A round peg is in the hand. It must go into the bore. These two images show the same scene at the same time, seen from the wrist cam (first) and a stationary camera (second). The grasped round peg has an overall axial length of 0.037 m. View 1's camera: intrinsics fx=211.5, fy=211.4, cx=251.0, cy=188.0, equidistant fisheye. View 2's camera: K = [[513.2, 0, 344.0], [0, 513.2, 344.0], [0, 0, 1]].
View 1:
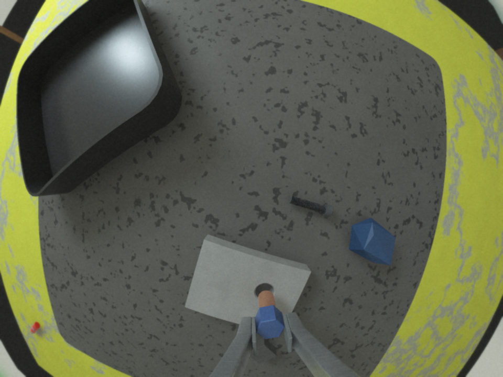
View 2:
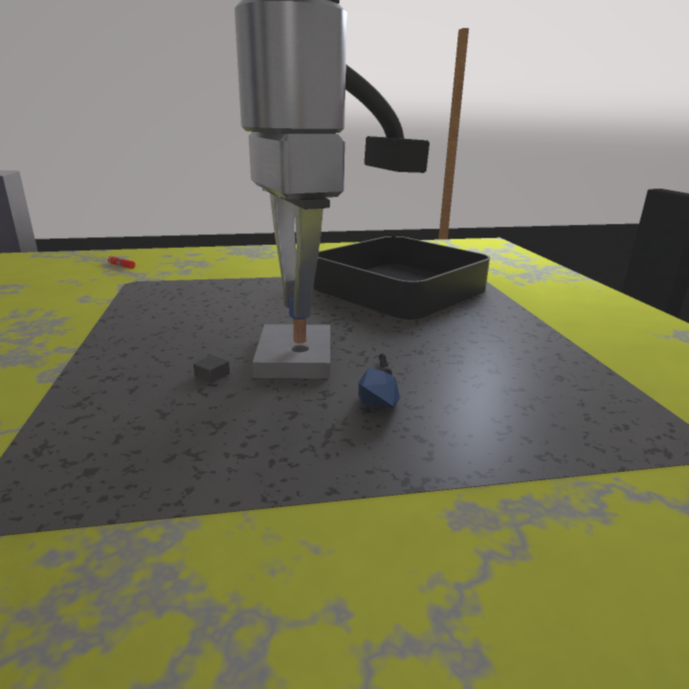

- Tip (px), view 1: (266, 296)
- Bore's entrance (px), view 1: (264, 292)
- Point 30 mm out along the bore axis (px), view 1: (268, 315)
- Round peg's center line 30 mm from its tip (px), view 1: (269, 322)
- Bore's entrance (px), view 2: (299, 348)
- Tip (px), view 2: (300, 341)
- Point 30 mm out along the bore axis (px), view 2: (299, 315)
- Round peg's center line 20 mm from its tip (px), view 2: (299, 318)
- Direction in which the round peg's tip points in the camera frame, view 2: [-0.01, 0.91, 0.40]
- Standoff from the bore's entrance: 7.0 mm
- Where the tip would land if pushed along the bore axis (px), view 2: (300, 348)
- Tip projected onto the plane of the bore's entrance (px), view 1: (265, 291)
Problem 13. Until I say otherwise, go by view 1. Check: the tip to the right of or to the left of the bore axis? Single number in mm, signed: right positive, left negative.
+0.4
